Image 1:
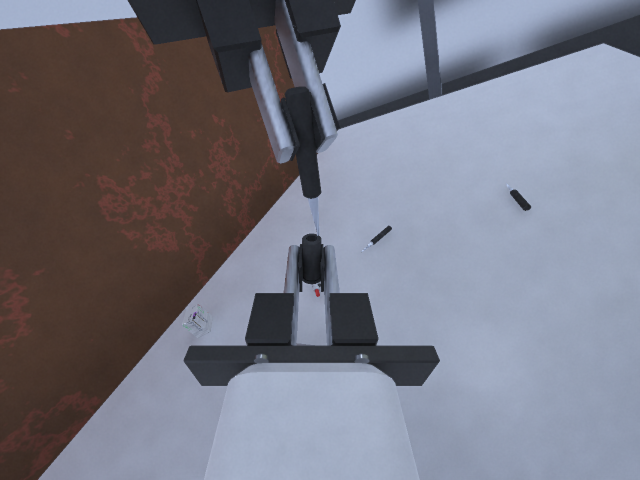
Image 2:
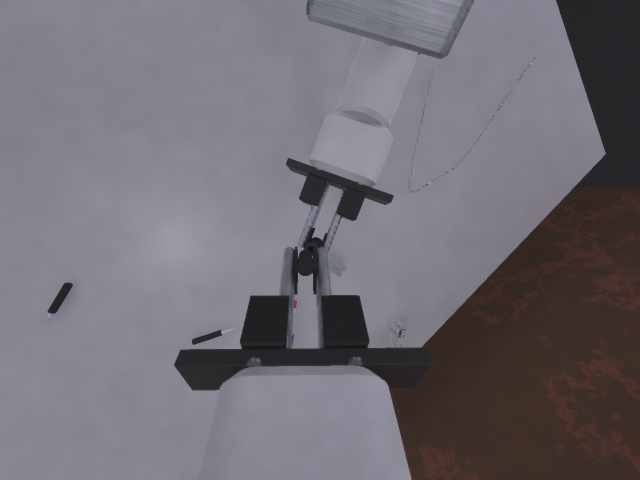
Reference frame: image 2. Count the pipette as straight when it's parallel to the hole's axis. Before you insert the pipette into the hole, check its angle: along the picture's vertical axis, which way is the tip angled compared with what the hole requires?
Down
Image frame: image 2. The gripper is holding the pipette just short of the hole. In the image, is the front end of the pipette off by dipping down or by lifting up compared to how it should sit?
down
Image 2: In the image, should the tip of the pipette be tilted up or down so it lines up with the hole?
up
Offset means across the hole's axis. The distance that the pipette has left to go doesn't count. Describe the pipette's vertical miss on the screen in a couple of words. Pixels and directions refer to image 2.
Too far down
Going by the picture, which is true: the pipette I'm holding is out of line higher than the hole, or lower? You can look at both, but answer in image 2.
lower
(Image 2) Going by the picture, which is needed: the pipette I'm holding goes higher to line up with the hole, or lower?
higher
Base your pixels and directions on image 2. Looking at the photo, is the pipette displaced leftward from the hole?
Yes
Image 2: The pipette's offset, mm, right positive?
-5 mm
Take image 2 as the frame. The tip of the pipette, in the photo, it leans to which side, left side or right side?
left
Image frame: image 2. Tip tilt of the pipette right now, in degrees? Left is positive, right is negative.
+10°
